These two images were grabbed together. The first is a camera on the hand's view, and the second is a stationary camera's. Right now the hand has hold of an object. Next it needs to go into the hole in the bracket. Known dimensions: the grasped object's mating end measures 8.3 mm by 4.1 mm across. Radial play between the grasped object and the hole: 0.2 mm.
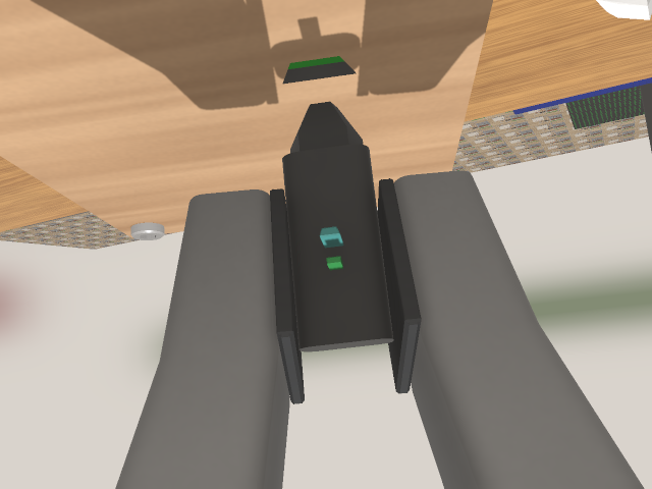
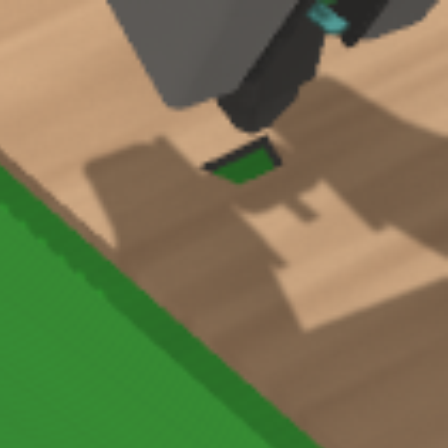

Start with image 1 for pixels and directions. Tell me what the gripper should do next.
It's lined up and straight, so slide it straight in.
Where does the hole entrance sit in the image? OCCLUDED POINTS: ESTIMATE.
(317, 69)
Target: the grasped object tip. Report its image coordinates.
(321, 106)
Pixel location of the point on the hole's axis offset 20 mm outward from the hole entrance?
(334, 238)
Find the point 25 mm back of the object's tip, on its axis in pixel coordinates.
(345, 328)
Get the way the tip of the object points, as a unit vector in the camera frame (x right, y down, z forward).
[-0.10, -0.96, 0.25]
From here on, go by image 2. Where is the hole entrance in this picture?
(247, 162)
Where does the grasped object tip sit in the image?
(255, 126)
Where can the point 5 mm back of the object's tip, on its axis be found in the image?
(264, 86)
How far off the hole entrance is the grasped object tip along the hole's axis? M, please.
0.0046 m
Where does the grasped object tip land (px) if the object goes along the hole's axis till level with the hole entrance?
(247, 162)
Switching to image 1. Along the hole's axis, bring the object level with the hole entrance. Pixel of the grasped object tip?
(317, 69)
